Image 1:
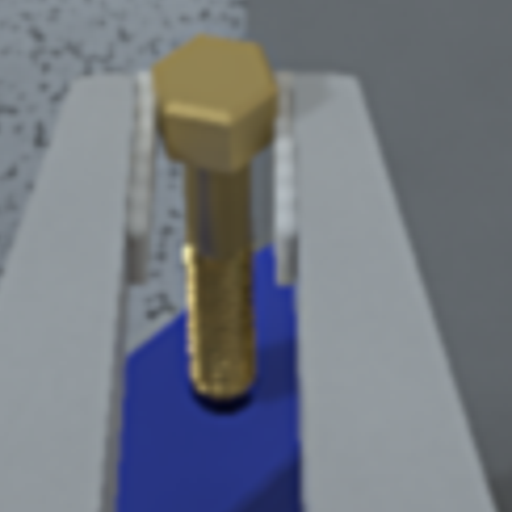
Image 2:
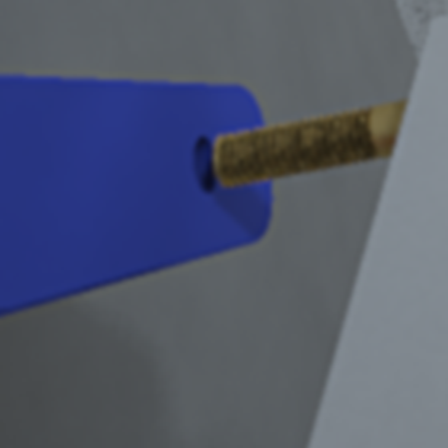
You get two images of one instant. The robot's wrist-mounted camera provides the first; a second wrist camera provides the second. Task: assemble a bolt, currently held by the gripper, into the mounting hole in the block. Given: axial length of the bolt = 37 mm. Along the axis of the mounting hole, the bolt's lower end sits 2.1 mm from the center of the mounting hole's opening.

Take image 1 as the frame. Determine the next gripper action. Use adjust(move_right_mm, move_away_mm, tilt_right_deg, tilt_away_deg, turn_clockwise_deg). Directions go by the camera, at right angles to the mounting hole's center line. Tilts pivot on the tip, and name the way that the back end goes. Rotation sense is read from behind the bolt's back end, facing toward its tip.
adjust(0.0, 0.1, 1, 0, 0)
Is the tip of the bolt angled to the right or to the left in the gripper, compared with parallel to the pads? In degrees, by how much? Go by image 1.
right, 1°
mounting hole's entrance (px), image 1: (224, 385)
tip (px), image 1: (223, 371)
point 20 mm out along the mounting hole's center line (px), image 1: (221, 234)
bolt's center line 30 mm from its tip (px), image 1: (216, 131)
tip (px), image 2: (223, 161)
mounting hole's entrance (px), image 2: (205, 164)
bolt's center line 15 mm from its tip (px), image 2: (352, 137)
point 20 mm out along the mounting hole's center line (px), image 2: (378, 133)
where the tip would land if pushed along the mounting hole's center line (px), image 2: (205, 165)
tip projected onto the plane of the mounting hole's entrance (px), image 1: (223, 386)
